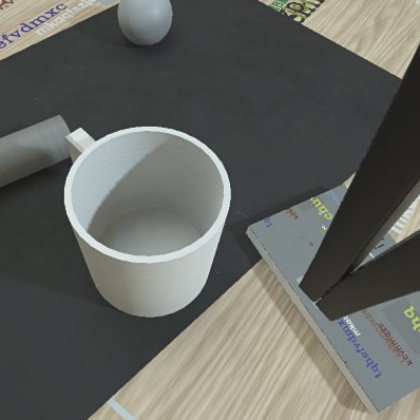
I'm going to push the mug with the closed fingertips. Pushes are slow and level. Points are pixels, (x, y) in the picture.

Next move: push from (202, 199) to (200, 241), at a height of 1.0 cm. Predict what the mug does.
It slides, and turns clockwise by about 20° (seen from above).
